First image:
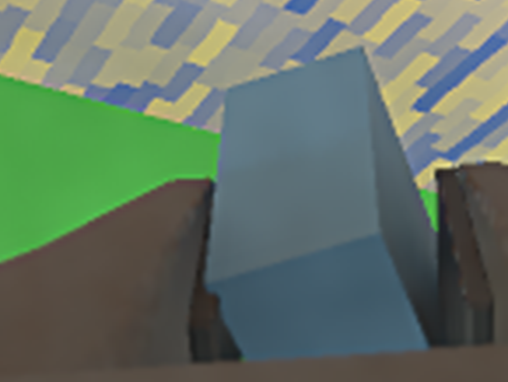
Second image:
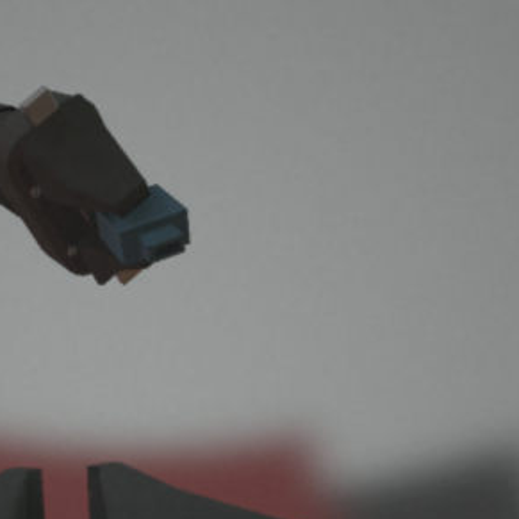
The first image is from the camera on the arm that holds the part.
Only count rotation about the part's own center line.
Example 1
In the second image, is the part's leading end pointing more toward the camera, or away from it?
Toward
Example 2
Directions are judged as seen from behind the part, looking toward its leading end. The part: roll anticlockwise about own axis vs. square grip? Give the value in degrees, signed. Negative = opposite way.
17
